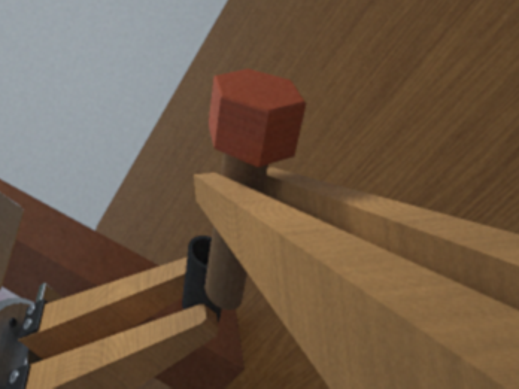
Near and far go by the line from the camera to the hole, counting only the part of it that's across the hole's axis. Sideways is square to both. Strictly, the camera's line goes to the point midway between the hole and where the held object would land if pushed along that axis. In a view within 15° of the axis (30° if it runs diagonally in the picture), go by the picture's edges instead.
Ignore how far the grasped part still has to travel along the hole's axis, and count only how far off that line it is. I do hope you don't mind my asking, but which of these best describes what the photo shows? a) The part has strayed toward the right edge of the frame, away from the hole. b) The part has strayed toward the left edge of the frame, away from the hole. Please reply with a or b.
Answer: a

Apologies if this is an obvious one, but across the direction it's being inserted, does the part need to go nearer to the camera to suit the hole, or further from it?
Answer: further

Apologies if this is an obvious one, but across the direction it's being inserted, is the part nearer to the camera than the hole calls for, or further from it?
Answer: nearer
